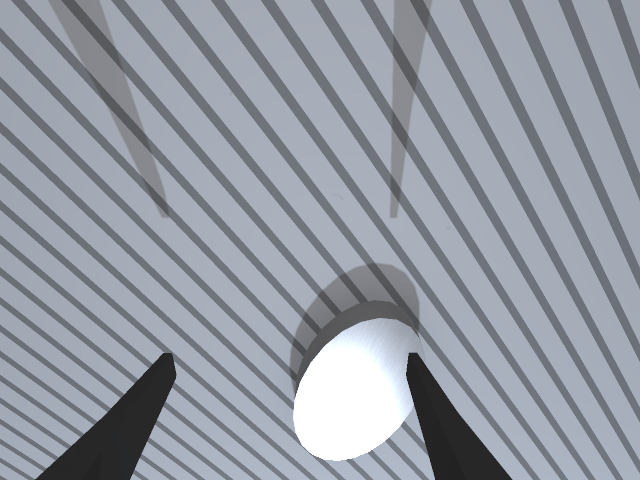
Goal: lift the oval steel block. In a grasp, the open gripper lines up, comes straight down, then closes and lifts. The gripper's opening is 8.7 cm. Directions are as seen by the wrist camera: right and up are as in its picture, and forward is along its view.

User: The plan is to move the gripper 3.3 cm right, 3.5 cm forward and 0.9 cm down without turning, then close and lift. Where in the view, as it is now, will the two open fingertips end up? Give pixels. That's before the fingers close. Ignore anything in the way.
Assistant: (275, 355) and (457, 354)

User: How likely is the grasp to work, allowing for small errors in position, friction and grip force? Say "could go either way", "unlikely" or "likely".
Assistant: likely

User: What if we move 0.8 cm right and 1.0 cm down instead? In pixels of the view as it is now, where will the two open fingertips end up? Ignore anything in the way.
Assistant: (197, 389) and (429, 389)
